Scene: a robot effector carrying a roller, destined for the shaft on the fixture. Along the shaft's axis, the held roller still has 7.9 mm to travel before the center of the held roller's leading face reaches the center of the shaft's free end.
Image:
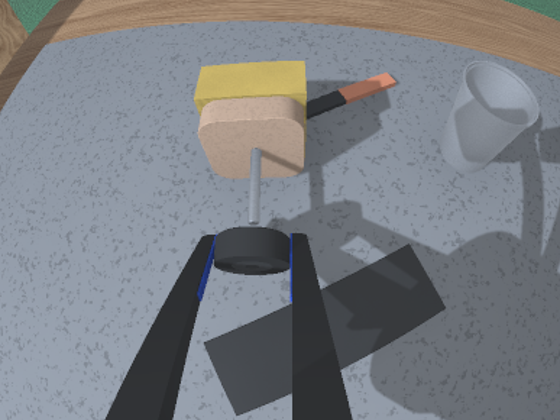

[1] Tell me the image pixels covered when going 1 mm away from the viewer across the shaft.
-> 0.8
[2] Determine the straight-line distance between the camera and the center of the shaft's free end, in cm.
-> 15.9 cm
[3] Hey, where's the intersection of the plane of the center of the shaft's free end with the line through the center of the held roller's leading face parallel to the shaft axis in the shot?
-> (253, 223)
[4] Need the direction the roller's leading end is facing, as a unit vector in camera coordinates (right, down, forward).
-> [-0.02, -0.92, 0.39]
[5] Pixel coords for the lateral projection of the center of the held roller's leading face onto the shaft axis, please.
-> (252, 239)
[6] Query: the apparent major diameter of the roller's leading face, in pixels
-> 75 px
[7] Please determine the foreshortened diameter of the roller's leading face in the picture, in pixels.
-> 25 px
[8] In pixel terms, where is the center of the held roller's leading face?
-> (252, 239)
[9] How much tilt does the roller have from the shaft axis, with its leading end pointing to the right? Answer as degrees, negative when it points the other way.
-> 0
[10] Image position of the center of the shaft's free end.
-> (253, 223)
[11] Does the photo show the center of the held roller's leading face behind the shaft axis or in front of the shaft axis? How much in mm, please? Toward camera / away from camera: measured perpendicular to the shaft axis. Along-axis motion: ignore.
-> 0 mm
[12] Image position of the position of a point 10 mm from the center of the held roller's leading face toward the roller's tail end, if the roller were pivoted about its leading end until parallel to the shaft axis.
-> (252, 259)
